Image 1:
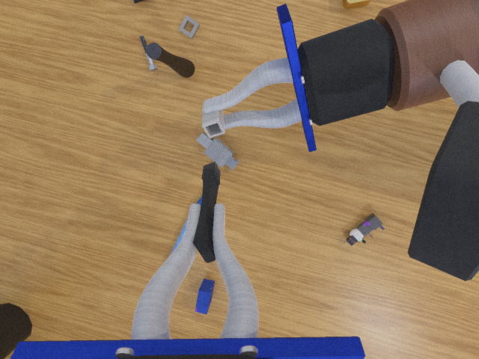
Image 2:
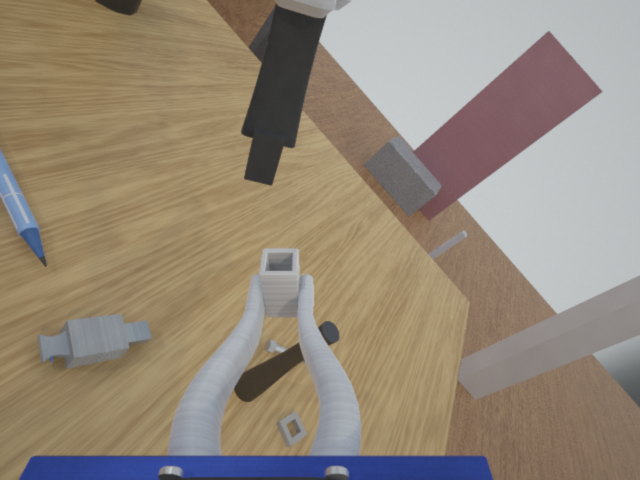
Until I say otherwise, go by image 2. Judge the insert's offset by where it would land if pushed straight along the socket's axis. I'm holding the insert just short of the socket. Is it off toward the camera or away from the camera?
It's off away from the camera.
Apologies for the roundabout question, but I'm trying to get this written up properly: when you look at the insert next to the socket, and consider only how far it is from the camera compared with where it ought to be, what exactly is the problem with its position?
It's too far from the camera
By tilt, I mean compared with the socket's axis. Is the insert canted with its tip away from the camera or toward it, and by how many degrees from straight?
Tip away from the camera, 7°
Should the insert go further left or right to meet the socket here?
right
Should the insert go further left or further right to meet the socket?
right
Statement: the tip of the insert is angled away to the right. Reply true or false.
false
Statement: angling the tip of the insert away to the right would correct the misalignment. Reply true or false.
true
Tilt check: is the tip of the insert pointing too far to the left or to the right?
left
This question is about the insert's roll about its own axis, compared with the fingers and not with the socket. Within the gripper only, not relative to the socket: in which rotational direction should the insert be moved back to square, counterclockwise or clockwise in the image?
Clockwise
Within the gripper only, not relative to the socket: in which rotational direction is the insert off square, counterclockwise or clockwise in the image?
Counterclockwise
